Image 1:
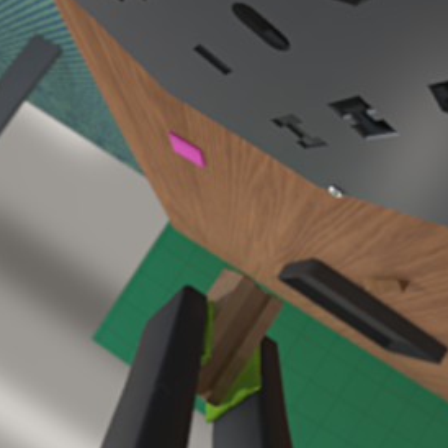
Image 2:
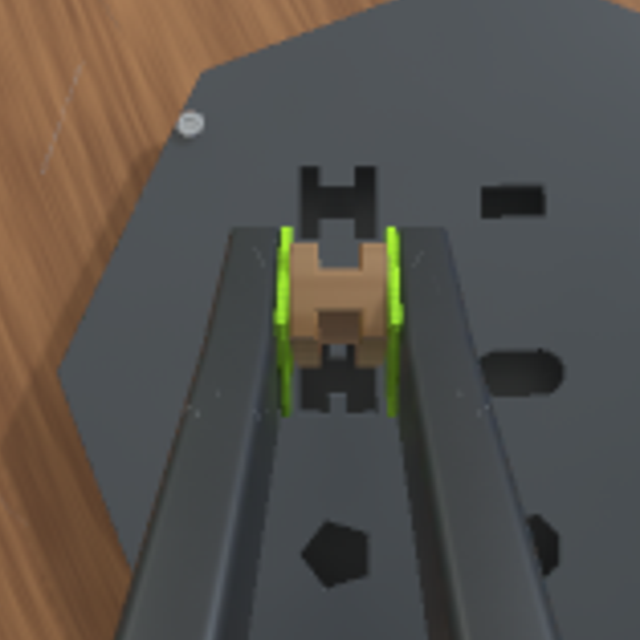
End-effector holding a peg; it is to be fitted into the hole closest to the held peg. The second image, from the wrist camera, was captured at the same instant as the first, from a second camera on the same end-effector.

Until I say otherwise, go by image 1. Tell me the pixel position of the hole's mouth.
[362, 119]

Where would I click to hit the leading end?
[254, 284]

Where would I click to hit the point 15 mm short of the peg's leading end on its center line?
[223, 332]

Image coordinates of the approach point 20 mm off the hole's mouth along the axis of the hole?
[327, 175]

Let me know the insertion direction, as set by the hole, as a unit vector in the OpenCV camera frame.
[0.54, -0.83, 0.15]

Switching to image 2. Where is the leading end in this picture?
[339, 326]

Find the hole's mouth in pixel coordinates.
[337, 375]

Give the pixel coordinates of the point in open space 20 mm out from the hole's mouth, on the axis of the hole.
[337, 363]

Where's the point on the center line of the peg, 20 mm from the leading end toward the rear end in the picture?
[338, 305]

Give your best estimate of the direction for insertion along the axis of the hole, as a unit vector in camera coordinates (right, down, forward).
[0.00, 0.38, 0.93]

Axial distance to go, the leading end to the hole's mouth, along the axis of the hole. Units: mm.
55.5 mm

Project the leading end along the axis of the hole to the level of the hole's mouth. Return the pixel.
[339, 368]

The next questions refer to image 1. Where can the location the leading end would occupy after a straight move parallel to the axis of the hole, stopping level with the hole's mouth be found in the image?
[358, 118]

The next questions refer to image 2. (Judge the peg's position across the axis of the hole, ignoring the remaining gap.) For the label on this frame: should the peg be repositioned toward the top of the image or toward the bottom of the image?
Bottom

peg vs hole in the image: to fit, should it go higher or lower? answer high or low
low

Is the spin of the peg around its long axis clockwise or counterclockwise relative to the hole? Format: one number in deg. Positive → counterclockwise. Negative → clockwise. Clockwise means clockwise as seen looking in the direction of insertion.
0
